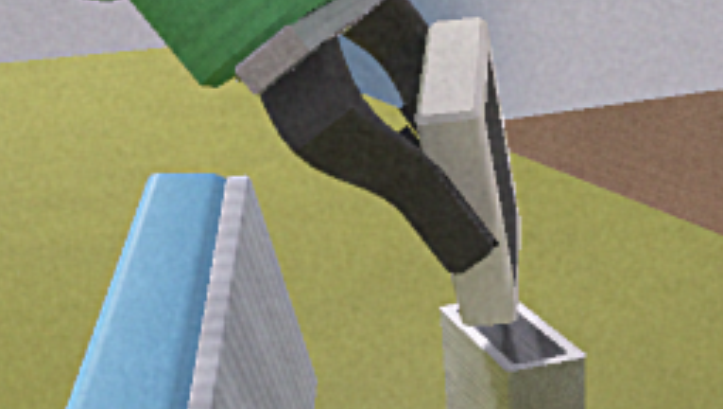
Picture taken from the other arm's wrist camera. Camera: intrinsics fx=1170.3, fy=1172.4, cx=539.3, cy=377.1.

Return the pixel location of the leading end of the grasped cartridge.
[492, 272]

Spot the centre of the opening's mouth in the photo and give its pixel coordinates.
[509, 330]

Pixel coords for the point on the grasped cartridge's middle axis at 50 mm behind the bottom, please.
[456, 85]

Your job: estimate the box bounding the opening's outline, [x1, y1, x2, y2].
[453, 300, 570, 365]

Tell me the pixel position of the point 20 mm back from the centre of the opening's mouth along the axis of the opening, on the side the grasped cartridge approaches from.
[506, 251]

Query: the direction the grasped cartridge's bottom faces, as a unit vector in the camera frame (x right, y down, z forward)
[0.12, 0.71, 0.70]

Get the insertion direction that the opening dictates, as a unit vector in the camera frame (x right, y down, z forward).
[0.03, 0.91, 0.41]

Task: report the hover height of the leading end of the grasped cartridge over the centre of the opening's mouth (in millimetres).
15.1 mm

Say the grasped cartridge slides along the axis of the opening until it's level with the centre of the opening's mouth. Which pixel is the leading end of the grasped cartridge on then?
[495, 332]

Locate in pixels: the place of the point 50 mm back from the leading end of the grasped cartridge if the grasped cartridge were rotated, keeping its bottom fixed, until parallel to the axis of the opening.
[483, 54]

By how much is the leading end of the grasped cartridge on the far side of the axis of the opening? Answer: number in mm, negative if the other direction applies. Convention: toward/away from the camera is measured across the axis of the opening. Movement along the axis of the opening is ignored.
-0.8

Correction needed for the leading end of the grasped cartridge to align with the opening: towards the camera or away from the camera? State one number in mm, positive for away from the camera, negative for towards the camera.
0.8

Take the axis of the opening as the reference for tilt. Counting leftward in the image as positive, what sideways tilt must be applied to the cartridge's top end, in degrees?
-7°

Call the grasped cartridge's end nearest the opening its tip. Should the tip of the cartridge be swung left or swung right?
It should be swung left.

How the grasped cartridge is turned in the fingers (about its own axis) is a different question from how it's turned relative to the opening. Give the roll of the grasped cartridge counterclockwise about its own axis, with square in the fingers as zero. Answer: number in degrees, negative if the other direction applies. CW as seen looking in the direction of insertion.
-1

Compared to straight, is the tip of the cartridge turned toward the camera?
No

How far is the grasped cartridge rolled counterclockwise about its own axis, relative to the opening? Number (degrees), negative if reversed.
-26

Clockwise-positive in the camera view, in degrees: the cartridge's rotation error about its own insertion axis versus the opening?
26°
